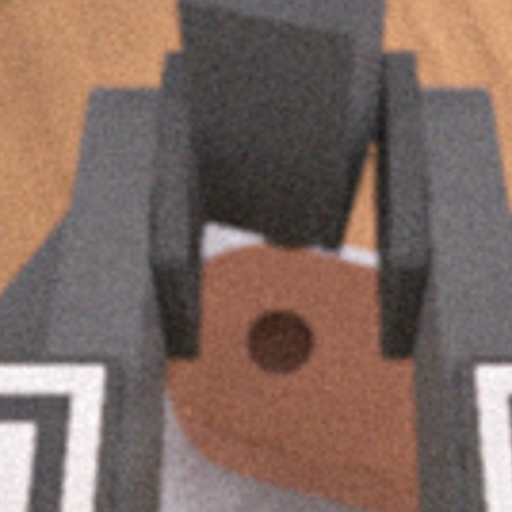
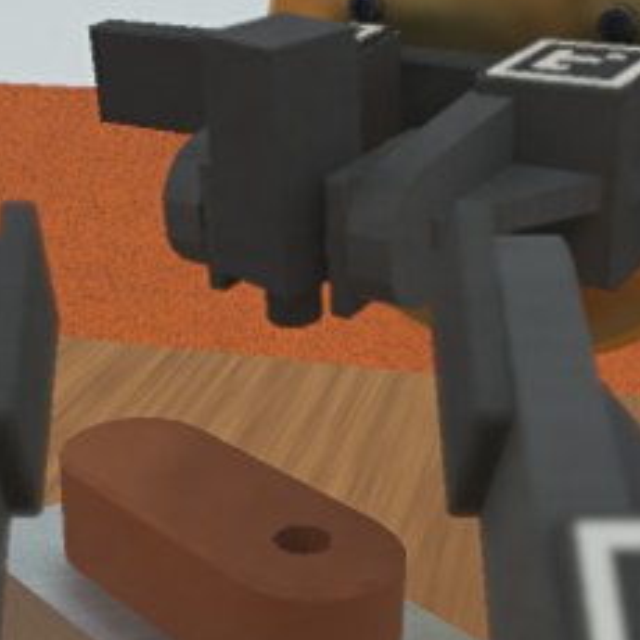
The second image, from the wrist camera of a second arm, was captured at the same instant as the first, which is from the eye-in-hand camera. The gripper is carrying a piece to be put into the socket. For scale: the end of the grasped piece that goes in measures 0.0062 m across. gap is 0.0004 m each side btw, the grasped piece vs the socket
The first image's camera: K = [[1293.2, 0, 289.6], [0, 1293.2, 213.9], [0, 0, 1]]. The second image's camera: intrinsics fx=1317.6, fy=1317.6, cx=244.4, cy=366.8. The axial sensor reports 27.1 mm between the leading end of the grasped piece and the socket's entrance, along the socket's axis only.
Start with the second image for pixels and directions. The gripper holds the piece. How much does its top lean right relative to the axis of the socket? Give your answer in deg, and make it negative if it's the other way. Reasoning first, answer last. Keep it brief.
Bottom at (295, 316)
30 mm back along its center line: (277, 35)
If it were straight, that would be at (299, 28)
The difference has a component of 21.5 px left
At about 10.25 px/mm, that's 21.5 / 10.25 = 2.1 mm
Its top leans asin(2.1 / 30) = 4° that way, so its bottom points right
Final answer: -4
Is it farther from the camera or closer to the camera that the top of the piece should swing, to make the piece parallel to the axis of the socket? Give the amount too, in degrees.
6° farther
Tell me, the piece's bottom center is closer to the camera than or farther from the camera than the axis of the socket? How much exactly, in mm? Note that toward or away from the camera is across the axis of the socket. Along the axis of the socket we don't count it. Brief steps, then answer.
The second image: bottom at (295, 316), socket at (303, 539)
The first image: bottom at (289, 218), socket at (280, 341)
Let g be the gap along the axis, d the offset away from the second image's camera, and s the offset to the right in the second image
s ≈ -1.3 mm
In the second image it looks 23.6 mm out along the axis: 0.88 g + 0.48 d = 23.6
In the first image it looks 9.8 mm out along the axis: 0.32 g - 0.8 d - 0.5 s = 9.8
Solving: g = 27.1 mm, d = -0.6 mm
Final answer: 0.6 mm closer
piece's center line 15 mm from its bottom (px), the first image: (289, 106)
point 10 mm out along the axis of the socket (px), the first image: (279, 306)
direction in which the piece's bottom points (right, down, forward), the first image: [0.00, 0.53, 0.85]
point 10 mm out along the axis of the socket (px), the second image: (304, 460)
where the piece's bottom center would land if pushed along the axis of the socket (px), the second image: (291, 541)
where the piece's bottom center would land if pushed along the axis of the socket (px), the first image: (288, 331)
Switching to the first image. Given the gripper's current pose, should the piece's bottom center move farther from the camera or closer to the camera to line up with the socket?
closer
